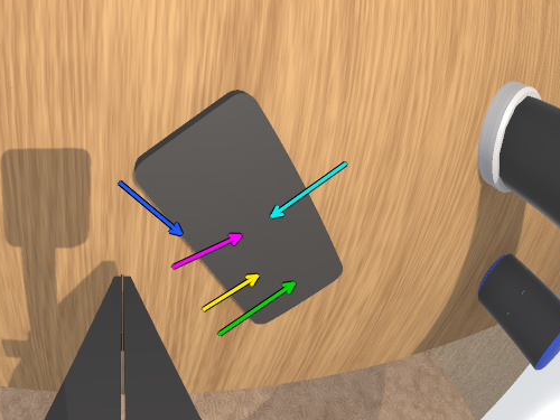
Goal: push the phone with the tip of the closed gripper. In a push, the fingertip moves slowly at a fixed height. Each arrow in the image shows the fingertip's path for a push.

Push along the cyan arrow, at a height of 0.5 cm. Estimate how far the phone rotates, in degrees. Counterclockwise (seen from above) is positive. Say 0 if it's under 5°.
0
